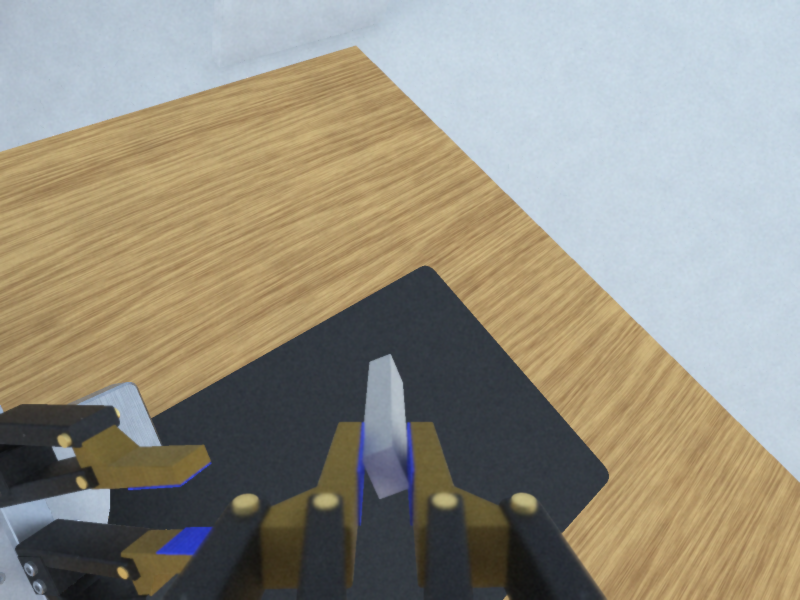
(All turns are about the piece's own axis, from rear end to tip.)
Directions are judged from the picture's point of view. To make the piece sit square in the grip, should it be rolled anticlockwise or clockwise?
clockwise
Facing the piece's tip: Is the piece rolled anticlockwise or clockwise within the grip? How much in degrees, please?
clockwise, 22°
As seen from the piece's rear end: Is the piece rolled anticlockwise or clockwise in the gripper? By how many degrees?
anticlockwise, 22°
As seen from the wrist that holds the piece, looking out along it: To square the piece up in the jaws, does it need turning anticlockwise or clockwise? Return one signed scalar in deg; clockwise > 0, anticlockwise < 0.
22
